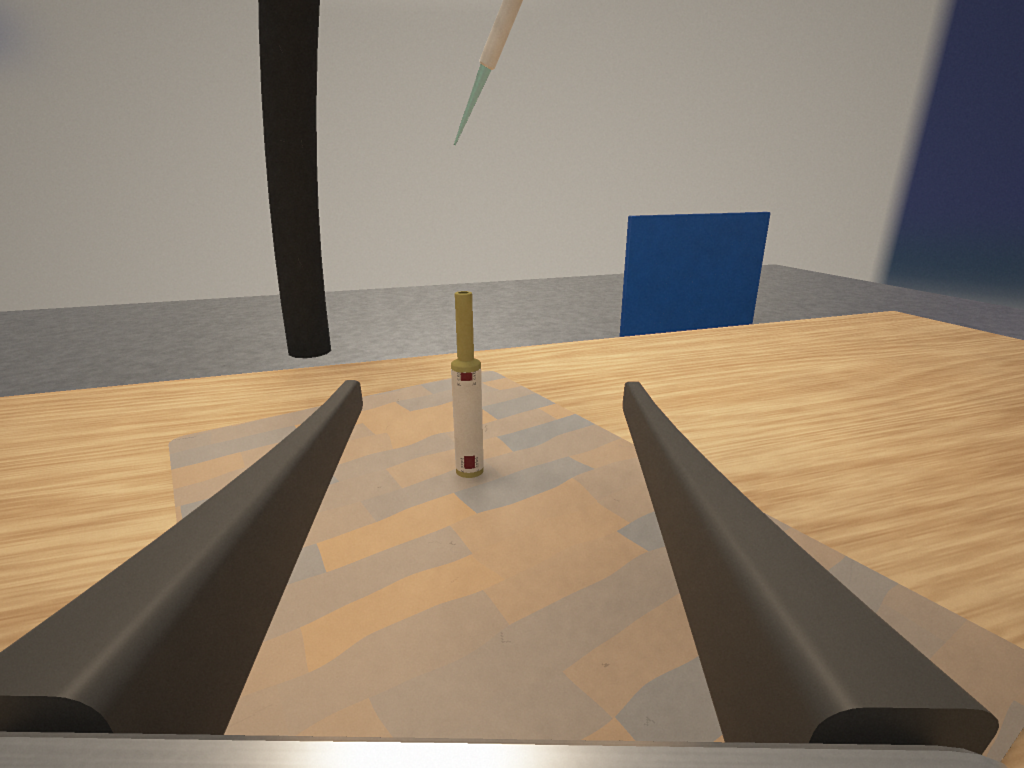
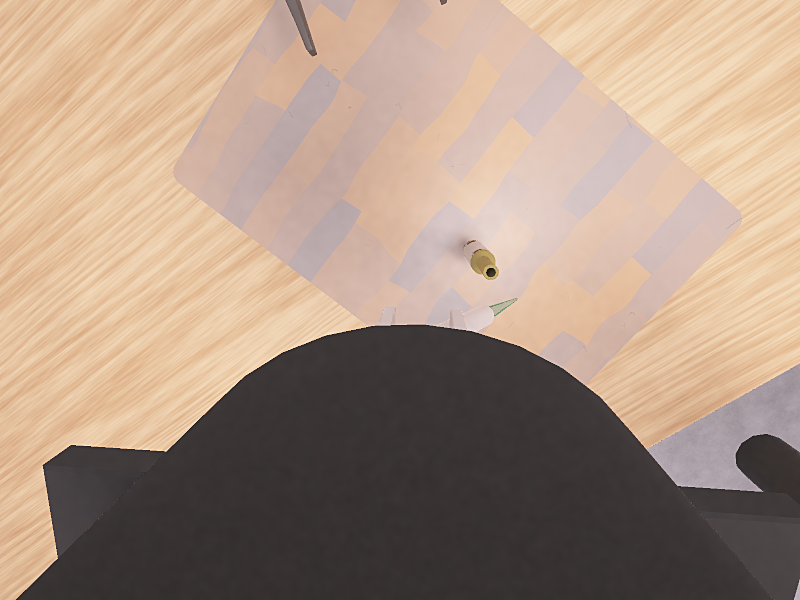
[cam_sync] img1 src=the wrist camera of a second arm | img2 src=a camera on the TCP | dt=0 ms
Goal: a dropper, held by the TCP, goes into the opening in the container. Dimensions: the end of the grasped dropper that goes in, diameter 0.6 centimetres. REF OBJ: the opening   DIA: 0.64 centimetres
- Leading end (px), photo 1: (454, 144)
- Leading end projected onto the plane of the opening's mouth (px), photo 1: (460, 292)
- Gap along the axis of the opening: 80.8 mm
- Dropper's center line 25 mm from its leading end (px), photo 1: (473, 97)
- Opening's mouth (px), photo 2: (491, 272)
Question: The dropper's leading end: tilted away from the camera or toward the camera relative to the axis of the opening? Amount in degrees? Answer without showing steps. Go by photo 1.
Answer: 14.7 degrees away
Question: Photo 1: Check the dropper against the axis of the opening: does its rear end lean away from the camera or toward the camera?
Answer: Toward
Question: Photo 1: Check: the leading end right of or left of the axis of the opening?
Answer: Left
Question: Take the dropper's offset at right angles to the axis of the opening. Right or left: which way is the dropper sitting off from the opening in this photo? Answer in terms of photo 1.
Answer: left
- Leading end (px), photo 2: (516, 299)
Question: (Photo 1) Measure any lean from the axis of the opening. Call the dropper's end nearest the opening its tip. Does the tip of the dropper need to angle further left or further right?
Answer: Further right
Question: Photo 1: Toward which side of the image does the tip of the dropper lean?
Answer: Left
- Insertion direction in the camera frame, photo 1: [0.01, 0.93, 0.36]
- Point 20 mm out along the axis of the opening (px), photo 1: (462, 258)
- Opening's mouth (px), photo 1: (463, 292)
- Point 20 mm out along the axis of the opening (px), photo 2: (495, 278)
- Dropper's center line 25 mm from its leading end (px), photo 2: (498, 308)
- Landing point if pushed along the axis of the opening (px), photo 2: (493, 271)
